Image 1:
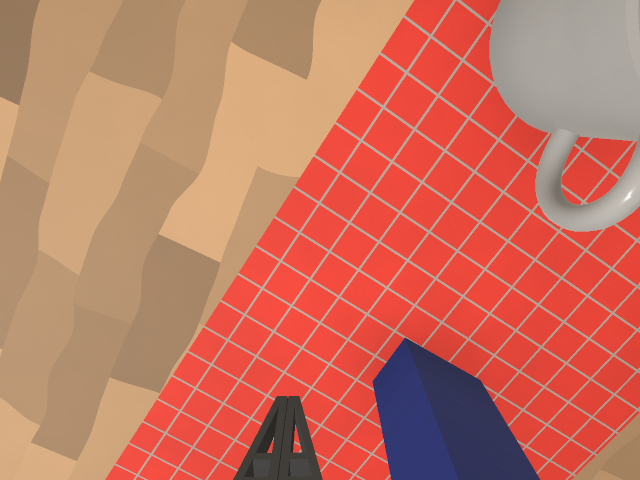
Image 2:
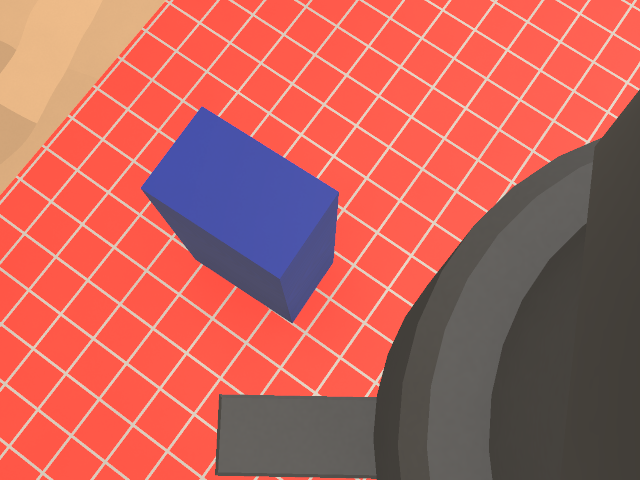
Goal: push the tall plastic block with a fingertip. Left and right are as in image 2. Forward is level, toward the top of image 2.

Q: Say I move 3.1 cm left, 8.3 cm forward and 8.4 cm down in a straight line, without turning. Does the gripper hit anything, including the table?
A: Yes
